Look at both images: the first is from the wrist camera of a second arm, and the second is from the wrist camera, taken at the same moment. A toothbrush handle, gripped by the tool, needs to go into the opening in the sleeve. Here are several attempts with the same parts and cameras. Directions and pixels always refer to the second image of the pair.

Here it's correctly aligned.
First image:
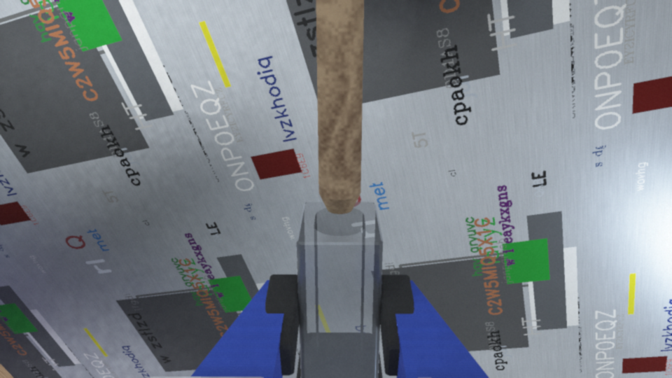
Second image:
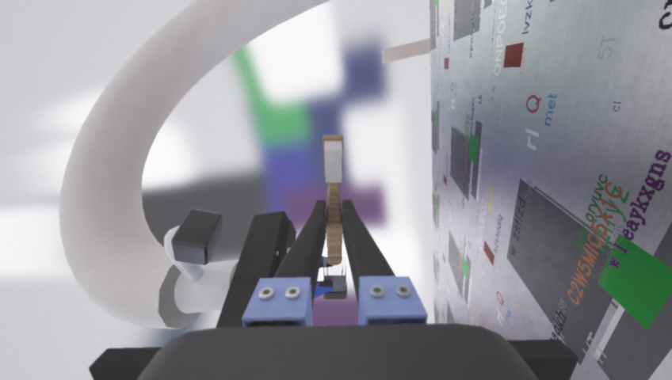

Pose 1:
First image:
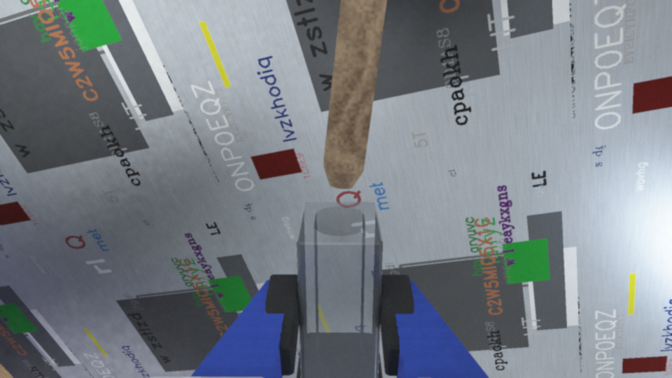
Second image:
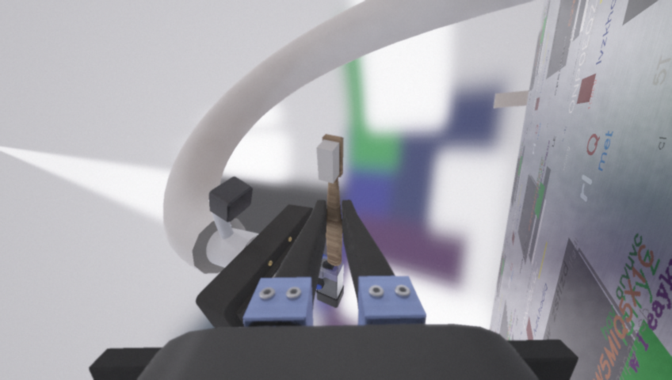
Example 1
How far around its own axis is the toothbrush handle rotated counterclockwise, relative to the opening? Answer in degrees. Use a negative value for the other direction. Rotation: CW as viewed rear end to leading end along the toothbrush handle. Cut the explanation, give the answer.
2
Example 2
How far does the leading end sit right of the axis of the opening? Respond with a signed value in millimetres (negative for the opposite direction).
4.0
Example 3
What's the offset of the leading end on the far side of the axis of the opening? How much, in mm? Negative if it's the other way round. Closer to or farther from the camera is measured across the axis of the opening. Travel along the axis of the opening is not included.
-2.1
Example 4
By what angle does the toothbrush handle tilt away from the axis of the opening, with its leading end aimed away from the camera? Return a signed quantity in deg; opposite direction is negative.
7
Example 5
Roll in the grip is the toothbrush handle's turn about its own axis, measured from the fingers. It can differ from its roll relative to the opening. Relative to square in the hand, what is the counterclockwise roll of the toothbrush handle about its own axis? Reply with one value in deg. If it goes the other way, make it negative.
-23

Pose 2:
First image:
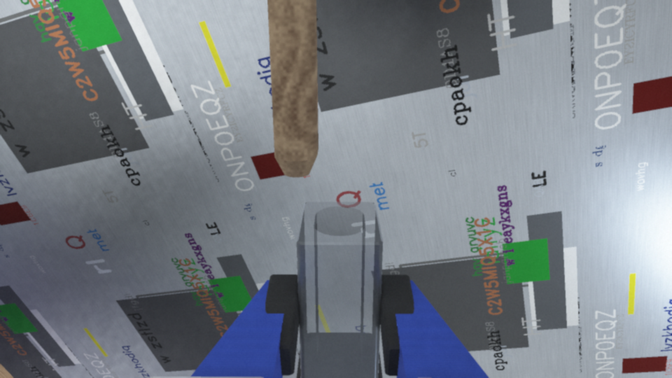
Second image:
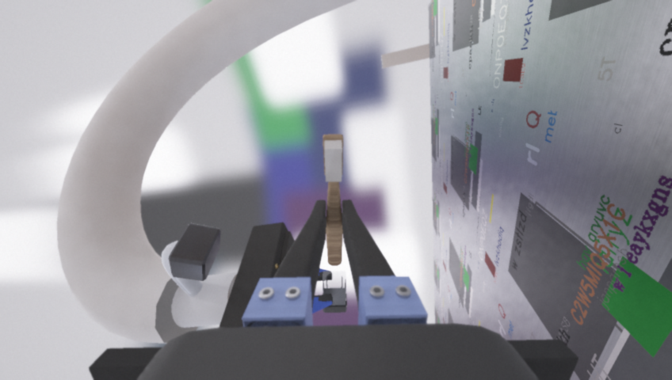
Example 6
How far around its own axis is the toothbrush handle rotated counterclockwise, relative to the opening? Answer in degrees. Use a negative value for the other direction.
0
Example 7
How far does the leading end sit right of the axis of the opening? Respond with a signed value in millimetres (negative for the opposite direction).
0.6
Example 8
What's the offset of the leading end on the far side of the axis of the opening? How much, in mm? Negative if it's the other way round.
8.4
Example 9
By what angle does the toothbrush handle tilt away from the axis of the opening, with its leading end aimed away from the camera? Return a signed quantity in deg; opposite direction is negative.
0
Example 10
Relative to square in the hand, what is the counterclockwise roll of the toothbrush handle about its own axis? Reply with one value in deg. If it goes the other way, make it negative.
0

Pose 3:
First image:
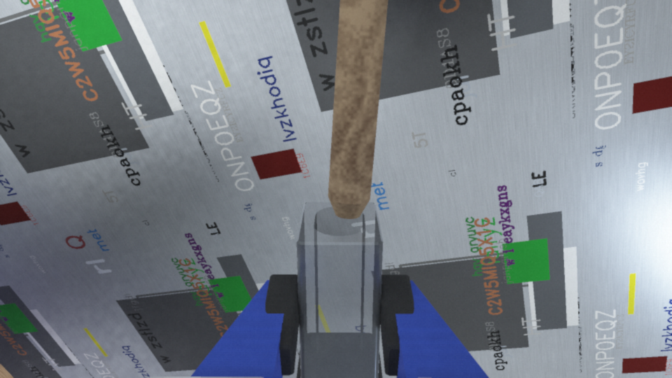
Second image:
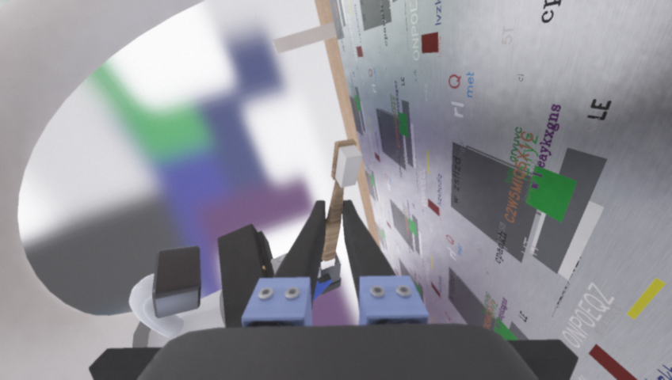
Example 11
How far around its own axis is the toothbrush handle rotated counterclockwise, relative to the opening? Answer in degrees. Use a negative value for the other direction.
-2
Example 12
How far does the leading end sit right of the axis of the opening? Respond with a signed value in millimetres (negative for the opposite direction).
-0.2
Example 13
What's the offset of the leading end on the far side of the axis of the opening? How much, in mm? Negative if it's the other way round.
-1.9
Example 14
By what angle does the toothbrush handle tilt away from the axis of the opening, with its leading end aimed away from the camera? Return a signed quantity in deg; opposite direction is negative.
2
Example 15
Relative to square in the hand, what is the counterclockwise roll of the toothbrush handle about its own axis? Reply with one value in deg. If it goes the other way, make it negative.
21
